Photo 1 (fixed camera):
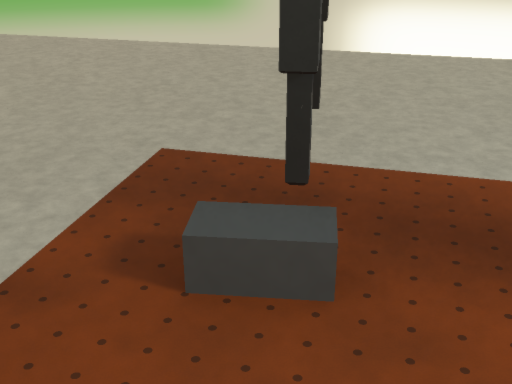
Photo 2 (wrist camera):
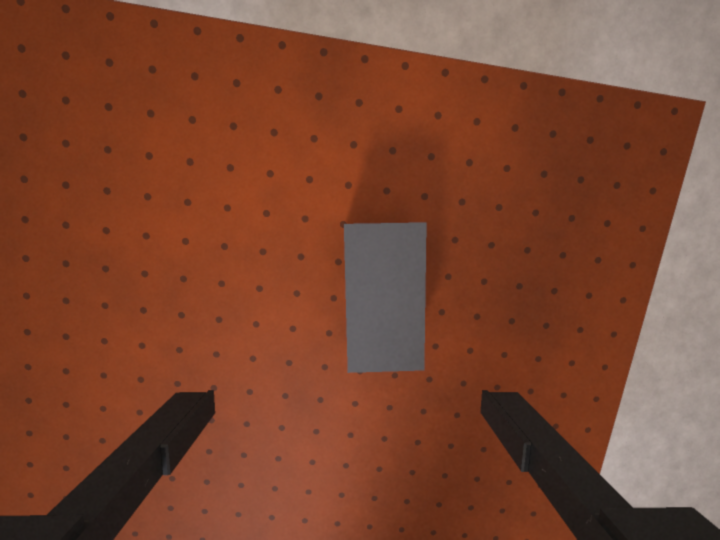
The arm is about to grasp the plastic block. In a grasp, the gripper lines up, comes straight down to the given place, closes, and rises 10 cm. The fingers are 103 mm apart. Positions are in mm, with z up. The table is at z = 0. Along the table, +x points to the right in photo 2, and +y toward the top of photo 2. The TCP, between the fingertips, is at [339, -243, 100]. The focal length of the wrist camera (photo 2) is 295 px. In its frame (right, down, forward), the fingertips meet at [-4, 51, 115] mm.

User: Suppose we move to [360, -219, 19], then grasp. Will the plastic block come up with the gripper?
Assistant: Yes

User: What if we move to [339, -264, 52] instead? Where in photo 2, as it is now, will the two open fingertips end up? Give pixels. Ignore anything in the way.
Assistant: [257, 385] and [441, 385]

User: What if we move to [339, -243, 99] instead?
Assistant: [216, 399] and [479, 399]
